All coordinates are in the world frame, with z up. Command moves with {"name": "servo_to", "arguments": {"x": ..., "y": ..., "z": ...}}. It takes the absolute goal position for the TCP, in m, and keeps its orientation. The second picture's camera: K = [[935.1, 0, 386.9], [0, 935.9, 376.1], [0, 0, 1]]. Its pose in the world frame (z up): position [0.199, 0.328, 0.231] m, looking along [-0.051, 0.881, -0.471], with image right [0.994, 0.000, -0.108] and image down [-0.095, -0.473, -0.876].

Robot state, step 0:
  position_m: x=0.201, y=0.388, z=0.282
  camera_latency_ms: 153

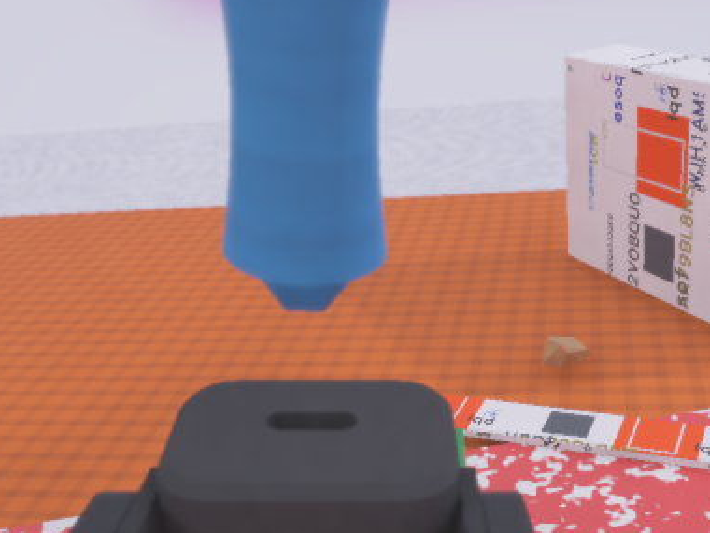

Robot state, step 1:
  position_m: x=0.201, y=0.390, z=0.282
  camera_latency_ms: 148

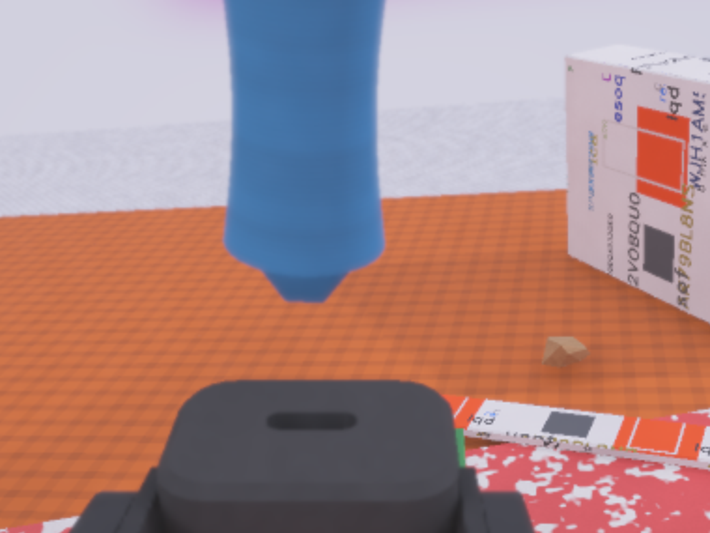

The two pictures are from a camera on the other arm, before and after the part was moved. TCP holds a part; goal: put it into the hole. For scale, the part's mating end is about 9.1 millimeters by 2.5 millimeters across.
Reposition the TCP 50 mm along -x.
{"name": "servo_to", "arguments": {"x": 0.151, "y": 0.390, "z": 0.282}}
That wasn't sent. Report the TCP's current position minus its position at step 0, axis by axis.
x=0.000, y=0.002, z=0.000
